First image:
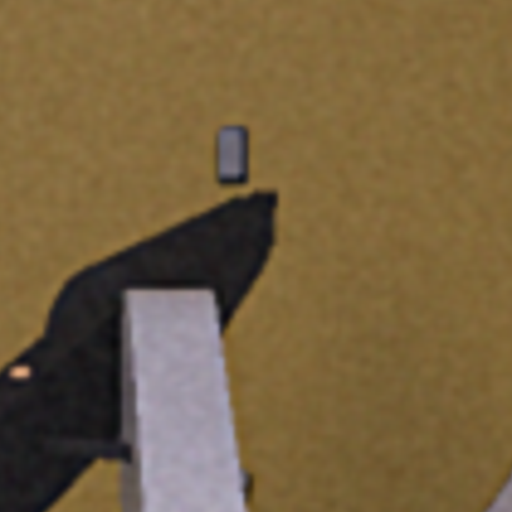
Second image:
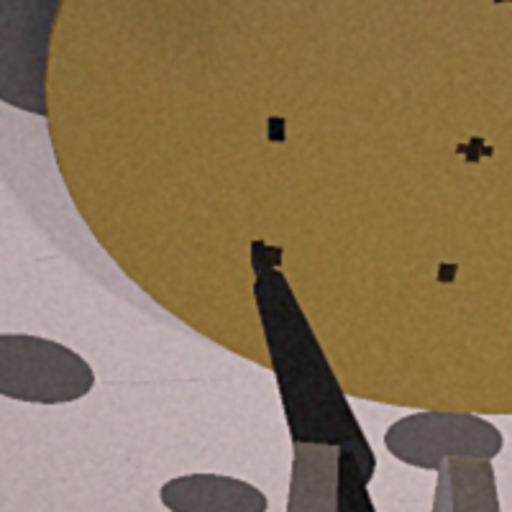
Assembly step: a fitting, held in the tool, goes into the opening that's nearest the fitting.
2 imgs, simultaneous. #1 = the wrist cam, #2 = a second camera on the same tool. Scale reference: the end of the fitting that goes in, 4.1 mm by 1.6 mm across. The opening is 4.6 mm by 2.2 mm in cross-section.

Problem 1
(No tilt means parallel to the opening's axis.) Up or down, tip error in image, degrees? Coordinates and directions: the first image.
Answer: Up 7°

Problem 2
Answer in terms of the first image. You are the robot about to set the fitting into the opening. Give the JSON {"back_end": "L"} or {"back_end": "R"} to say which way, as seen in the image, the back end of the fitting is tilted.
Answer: {"back_end": "L"}

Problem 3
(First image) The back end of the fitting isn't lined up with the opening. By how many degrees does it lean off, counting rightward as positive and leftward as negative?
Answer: -20°

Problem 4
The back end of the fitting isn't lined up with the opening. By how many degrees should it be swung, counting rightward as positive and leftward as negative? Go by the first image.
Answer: +20°

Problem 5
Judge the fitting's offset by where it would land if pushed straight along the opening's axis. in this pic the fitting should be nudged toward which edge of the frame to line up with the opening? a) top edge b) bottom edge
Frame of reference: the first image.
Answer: a

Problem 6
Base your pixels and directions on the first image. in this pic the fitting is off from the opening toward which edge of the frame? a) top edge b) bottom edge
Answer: b
